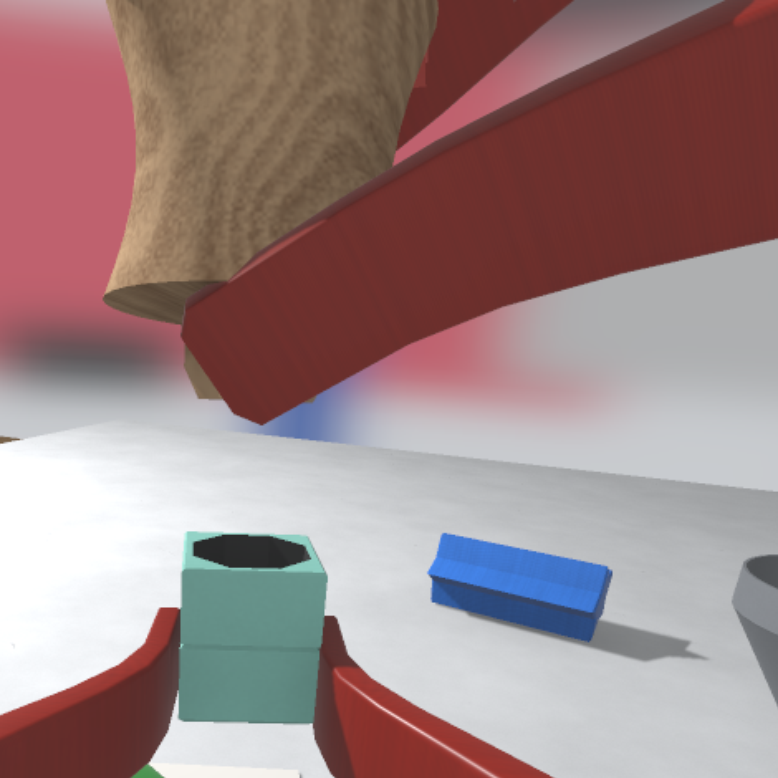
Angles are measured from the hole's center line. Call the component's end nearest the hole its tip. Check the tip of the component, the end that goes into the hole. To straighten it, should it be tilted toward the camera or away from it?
Away from it
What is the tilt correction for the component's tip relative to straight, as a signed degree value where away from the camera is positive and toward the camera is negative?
+6°
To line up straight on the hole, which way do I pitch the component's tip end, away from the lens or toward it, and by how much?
Away from the lens, 6°
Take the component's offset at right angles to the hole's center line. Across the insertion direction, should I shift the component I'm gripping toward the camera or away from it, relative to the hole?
I should shift it away from the camera.
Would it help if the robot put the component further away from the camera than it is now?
Yes
